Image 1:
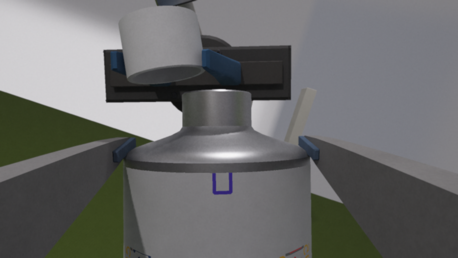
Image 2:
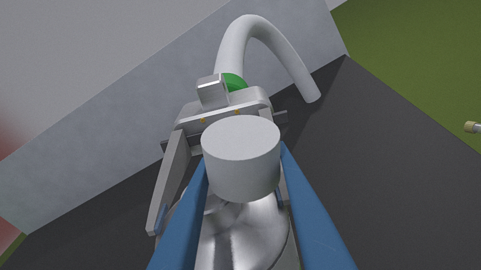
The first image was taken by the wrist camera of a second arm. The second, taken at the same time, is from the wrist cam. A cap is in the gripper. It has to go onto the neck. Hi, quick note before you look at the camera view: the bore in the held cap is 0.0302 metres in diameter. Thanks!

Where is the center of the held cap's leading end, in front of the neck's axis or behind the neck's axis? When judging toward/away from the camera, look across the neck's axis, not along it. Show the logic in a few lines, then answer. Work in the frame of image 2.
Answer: Image 2: leading end at (244, 176), neck at (206, 192)
Image 1: leading end at (167, 75), neck at (216, 93)
Let g be the gap along the axis, d the offset away from image 2's camera, and s the offset to the right in image 2
s ≈ 20.4 mm
In image 2 it looks -0.4 mm out along the axis: 0.75 g + 0.66 d - 0.06 s = -0.4
In image 1 it looks 8.1 mm out along the axis: 0.99 g + 0.11 d + 0.02 s = 8.1
Solving: g = 8.7 mm, d = -8.7 mm
So: in front
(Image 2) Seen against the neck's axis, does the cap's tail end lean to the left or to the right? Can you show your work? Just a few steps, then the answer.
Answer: Leading end at (244, 176)
20 mm back along its center line: (240, 142)
If it were straight, that would be at (234, 143)
The difference has a component of 6.6 px to the right
At about 2.24 px/mm, that's 6.6 / 2.24 = 2.9 mm
Its tail end leans asin(2.9 / 20) = 8° that way, so its leading end points to the left
So: right
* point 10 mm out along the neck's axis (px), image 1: (216, 70)
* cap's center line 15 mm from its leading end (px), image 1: (162, 42)
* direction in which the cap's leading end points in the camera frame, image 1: [0.16, 0.99, -0.03]
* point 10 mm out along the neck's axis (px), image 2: (200, 178)
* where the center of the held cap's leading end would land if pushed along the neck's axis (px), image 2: (248, 188)
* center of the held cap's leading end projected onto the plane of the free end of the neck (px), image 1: (167, 95)
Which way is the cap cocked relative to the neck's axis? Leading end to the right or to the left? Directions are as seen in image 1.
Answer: right
